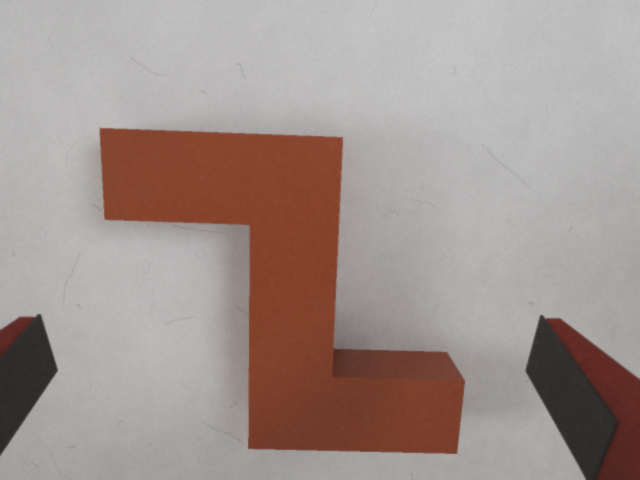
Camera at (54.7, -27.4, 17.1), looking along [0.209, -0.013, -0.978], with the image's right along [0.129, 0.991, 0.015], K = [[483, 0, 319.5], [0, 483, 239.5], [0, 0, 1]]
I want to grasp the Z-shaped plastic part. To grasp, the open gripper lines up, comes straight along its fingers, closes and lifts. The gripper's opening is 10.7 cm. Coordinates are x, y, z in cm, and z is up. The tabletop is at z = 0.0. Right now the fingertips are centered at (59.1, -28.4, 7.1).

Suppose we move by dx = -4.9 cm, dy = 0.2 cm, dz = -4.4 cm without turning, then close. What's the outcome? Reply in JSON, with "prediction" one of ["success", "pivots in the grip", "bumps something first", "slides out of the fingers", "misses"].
{"prediction": "misses"}

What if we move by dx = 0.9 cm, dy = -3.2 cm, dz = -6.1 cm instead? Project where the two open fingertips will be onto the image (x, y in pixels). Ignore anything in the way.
(58, 305) and (365, 306)

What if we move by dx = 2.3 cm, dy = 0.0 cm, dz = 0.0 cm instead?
(74, 435) and (535, 434)

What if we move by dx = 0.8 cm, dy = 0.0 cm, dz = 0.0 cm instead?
(59, 377) and (533, 378)

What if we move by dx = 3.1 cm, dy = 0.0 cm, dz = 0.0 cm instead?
(82, 464) and (536, 463)

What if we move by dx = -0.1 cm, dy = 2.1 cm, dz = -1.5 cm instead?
(164, 305) and (589, 306)

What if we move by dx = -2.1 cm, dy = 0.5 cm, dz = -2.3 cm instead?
(98, 228) and (510, 230)
